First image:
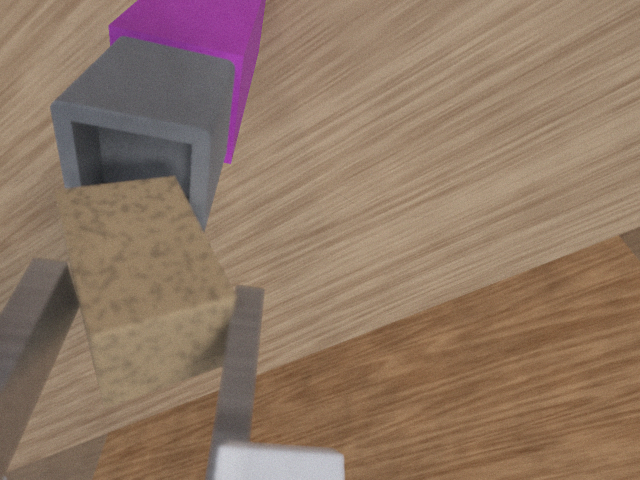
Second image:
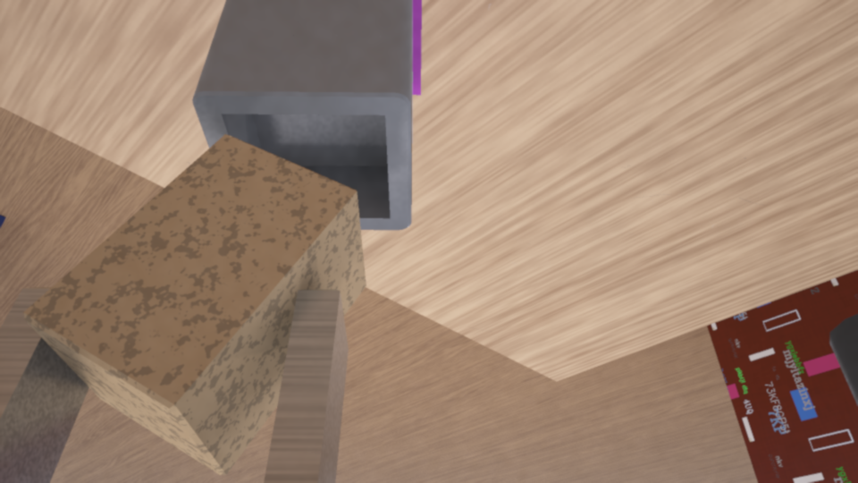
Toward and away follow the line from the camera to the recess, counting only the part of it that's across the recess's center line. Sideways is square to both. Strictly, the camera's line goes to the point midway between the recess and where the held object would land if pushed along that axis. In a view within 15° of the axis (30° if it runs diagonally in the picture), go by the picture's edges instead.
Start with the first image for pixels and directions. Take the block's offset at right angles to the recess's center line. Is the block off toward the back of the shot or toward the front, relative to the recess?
Toward the back

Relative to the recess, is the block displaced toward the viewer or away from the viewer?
Away from the viewer

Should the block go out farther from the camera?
No

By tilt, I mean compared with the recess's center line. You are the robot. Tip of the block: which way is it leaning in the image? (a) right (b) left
b

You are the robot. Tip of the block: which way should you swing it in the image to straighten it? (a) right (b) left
a

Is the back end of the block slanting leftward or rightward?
It slants rightward.

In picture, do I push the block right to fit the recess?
No
